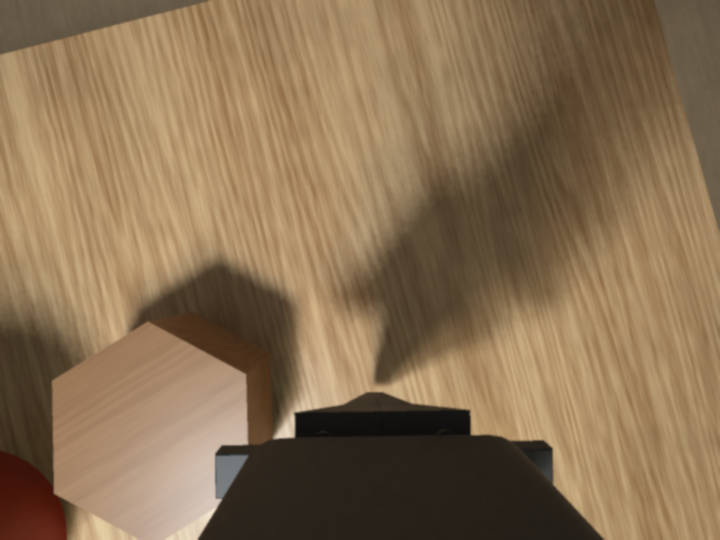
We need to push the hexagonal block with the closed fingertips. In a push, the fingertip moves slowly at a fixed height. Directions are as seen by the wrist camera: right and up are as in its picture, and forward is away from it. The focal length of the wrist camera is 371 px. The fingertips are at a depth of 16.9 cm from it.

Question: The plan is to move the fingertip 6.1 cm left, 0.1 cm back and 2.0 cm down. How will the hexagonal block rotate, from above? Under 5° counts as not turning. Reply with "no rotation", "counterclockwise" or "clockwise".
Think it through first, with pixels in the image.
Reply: The push goes from [374, 396] to [239, 440].
In the image, it goes mostly left.
The center of mass is at [175, 414]. Projected to the push's height, it's at [188, 404].
The push's line passes below the center of mass.
Pushing left, below the center of mass, turns it clockwise.
Answer: clockwise
